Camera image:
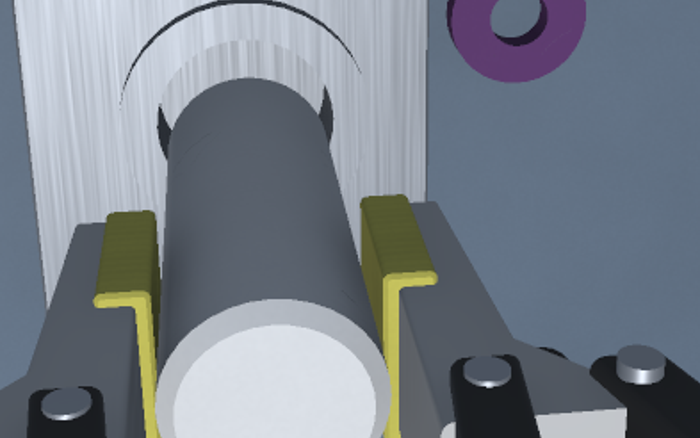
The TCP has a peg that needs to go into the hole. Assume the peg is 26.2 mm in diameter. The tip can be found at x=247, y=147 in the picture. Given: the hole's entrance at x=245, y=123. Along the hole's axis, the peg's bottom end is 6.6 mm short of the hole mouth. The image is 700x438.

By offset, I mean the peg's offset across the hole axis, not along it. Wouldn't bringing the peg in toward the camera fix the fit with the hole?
Yes
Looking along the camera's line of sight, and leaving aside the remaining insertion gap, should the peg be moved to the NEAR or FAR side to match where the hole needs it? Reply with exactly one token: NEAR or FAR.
NEAR
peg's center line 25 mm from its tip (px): x=254, y=213
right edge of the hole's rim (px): x=333, y=113
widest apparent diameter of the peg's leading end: 134 px
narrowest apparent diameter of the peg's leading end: 122 px
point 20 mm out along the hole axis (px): x=251, y=170
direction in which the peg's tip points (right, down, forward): [-0.10, -0.33, 0.94]
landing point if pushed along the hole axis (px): x=246, y=133
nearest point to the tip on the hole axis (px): x=247, y=138
